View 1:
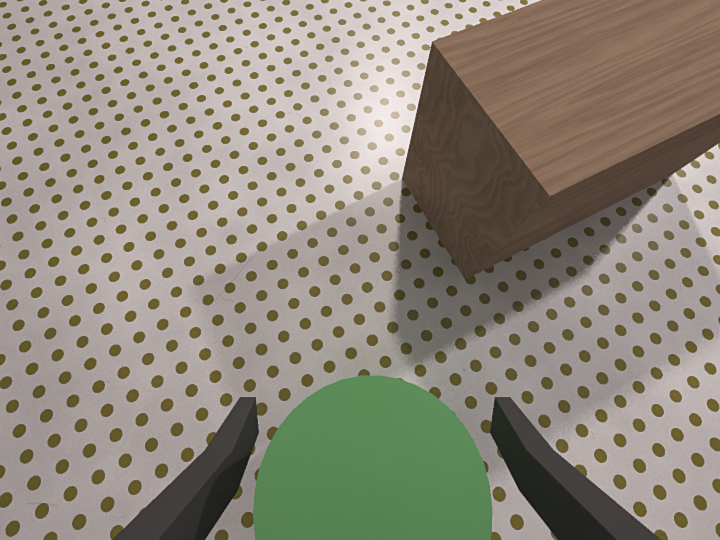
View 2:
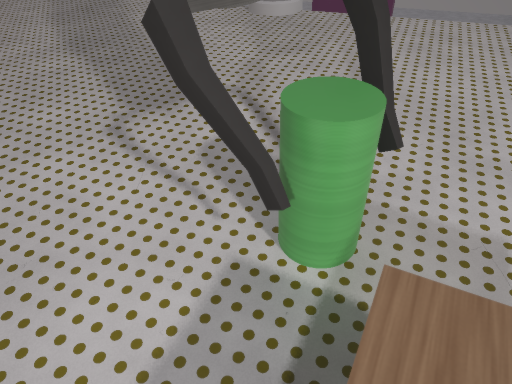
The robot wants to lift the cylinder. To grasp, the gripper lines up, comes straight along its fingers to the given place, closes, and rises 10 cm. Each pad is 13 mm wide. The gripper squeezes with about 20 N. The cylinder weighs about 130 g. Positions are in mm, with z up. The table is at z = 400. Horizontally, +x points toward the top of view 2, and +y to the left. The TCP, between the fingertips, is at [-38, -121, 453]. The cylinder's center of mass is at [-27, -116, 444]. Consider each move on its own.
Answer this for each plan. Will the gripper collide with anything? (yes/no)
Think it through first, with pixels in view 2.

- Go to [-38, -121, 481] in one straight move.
Path of the gripper's tip: [340, 176] to [347, 123]
Height above the table: 53 mm to 81 mm
Nothing is in the way.
Answer: no

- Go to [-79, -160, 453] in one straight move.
Path of the gripper's tip: [340, 176] to [462, 238]
Height above the table: 53 mm to 53 mm
Nothing is in the way.
Answer: no

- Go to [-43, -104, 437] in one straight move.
Path of the gripper's tip: [340, 176] to [301, 209]
Height above the table: 53 mm to 37 mm
After 14 mm, a finger hits the cylinder at [355, 164].
Answer: yes
